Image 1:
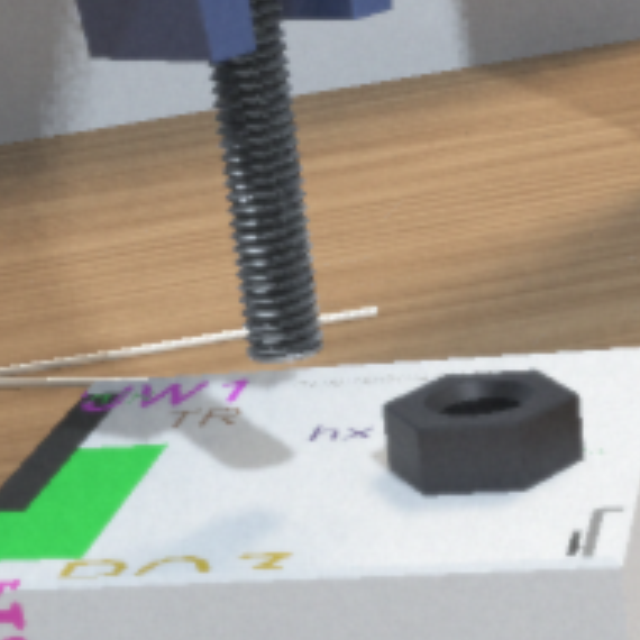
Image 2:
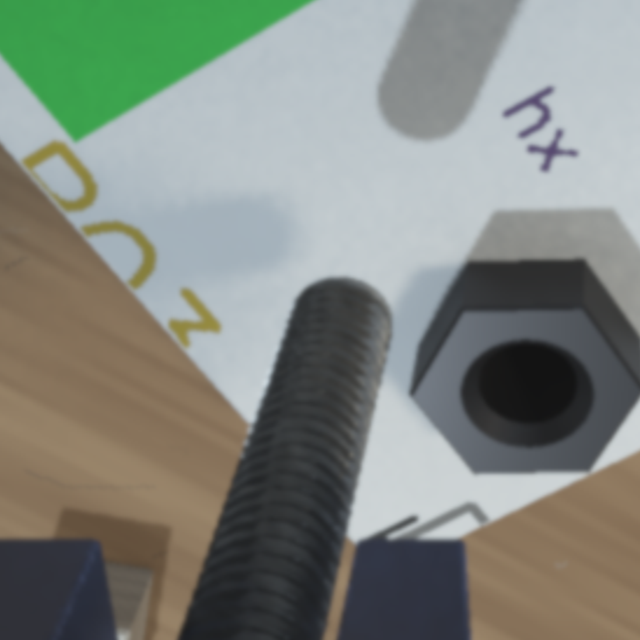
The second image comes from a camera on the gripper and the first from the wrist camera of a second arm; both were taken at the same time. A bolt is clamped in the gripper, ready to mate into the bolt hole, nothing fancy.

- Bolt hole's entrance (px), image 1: (479, 397)
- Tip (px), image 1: (286, 352)
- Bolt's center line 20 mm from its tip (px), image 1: (265, 194)
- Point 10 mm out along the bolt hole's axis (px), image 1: (471, 321)
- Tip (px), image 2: (342, 317)
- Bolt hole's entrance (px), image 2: (527, 394)
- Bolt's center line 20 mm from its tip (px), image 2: (301, 463)
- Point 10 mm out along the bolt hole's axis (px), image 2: (523, 459)
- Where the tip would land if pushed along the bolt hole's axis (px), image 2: (358, 263)
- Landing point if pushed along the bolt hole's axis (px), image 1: (295, 422)
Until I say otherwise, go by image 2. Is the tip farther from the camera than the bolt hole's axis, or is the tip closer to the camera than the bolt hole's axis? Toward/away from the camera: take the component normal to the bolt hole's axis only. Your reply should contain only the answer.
Closer
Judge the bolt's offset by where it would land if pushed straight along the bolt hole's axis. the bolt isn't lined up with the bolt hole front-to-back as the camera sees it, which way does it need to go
back, away from the camera
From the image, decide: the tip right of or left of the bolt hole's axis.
Left
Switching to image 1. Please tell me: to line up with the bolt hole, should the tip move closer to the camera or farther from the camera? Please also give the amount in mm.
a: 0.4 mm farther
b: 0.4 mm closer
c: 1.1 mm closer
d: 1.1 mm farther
d
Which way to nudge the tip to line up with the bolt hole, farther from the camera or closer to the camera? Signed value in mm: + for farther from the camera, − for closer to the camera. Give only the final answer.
1.1
